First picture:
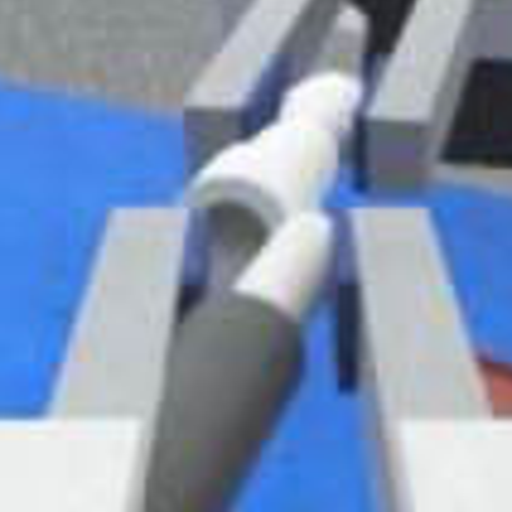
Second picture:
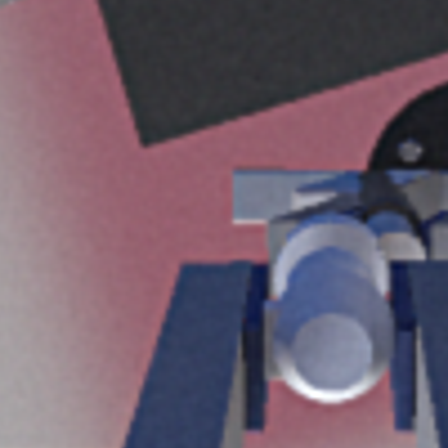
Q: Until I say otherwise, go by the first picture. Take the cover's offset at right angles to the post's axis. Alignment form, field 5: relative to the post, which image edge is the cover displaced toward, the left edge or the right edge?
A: Left edge

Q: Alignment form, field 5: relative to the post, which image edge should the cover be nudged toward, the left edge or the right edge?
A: Right edge

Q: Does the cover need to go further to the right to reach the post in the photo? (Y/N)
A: Y
